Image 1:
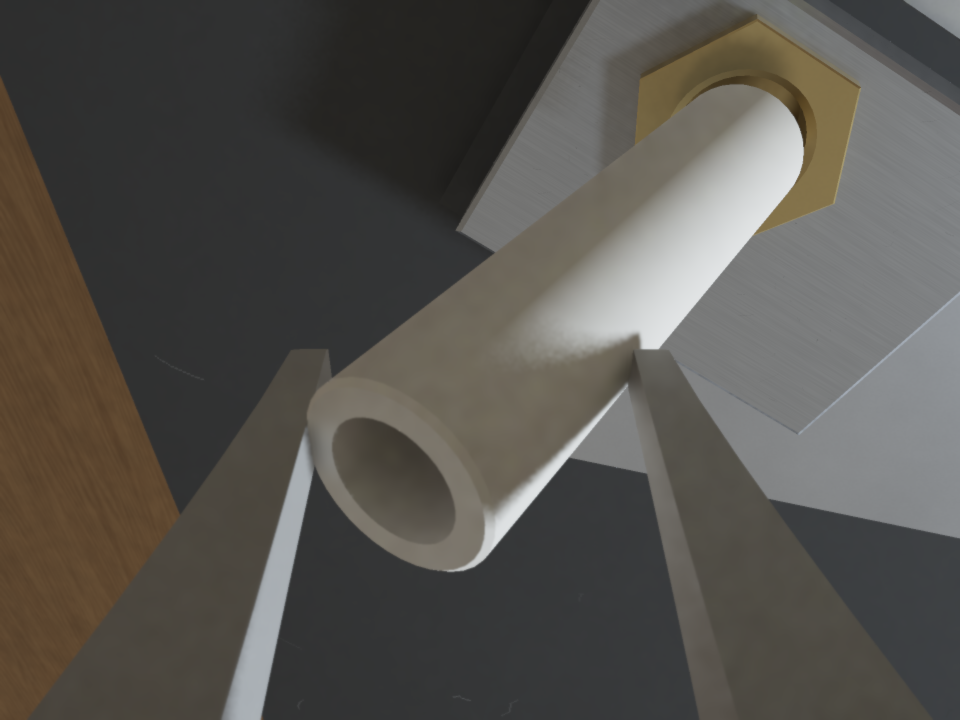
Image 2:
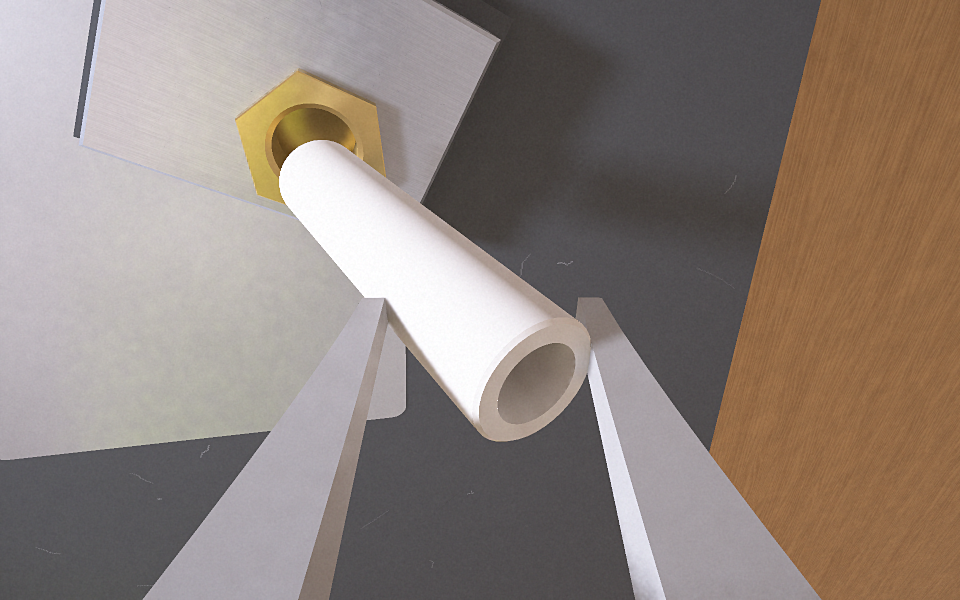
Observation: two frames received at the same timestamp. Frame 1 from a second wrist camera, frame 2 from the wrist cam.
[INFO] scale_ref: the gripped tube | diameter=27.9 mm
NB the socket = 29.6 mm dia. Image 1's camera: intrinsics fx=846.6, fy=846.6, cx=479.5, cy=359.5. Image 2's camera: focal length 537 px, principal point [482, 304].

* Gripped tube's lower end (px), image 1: [735, 151]
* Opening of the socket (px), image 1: [738, 143]
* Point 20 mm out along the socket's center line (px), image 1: [740, 178]
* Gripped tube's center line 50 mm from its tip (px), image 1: [635, 247]
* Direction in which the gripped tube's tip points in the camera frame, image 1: [0.55, -0.50, 0.67]
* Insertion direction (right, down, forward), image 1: [0.22, -0.57, 0.79]
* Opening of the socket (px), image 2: [315, 152]
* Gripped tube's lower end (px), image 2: [321, 181]
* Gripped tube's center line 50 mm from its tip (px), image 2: [384, 240]
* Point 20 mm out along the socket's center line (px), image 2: [313, 172]
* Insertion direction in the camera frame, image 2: [-0.22, -0.56, 0.80]
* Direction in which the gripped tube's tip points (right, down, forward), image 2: [-0.55, -0.48, 0.69]
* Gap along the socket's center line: 16.8 mm
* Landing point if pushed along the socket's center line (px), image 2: [322, 163]
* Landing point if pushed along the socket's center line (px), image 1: [734, 123]
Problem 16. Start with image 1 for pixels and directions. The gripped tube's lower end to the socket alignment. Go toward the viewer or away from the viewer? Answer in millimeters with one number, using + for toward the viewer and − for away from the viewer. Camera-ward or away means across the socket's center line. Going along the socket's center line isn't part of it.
-4.8
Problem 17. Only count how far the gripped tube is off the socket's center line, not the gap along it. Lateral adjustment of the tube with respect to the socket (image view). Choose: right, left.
Right
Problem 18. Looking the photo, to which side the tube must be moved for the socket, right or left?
Right
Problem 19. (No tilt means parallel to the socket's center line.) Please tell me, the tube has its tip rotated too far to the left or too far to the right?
Too far to the right.
